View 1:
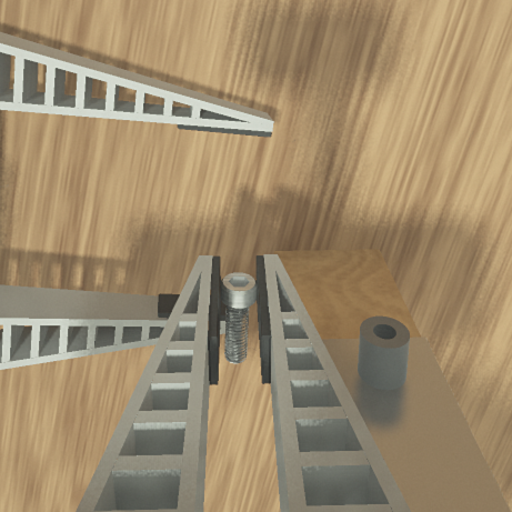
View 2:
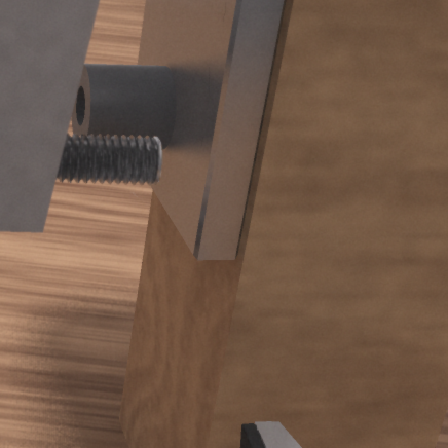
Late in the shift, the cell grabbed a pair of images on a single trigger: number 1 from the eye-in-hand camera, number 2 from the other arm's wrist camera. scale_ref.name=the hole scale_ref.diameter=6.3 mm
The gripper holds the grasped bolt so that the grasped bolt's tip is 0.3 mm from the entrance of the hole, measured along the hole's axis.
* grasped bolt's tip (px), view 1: (235, 356)
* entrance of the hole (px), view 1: (384, 331)
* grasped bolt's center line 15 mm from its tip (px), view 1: (237, 306)
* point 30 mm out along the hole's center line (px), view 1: (391, 234)
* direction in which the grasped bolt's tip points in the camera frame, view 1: [-0.04, 0.96, 0.29]
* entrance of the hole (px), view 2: (80, 105)
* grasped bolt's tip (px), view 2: (156, 160)
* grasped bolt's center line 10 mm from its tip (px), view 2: (73, 158)
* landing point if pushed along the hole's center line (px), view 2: (159, 160)
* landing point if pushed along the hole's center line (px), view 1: (235, 357)
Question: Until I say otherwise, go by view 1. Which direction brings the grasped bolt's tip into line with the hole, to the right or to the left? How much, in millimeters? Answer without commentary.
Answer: 39.5 mm right
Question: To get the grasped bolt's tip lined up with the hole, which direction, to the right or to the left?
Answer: right
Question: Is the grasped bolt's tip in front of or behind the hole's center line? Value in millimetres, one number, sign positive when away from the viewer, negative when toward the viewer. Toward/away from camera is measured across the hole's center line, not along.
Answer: -15.1
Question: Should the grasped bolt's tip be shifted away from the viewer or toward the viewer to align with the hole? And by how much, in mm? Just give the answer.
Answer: 15.1 mm away
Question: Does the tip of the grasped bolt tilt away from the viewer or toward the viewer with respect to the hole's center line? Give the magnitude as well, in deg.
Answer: 0 deg
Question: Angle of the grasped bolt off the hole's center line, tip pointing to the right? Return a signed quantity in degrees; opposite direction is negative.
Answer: -3
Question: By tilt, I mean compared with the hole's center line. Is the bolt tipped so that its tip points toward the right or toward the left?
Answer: Its tip points toward the left.
